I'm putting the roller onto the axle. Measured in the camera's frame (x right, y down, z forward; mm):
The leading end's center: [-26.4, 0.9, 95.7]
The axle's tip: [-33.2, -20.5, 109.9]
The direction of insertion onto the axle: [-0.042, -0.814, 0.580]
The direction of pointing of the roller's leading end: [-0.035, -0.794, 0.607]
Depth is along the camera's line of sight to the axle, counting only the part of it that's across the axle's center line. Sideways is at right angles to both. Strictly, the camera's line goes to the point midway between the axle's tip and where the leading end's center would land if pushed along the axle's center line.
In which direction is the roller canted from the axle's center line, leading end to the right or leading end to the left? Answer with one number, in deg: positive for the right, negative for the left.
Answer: 1
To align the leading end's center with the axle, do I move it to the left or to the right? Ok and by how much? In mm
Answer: Left, 5.7 mm
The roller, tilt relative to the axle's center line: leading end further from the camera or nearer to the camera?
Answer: Further
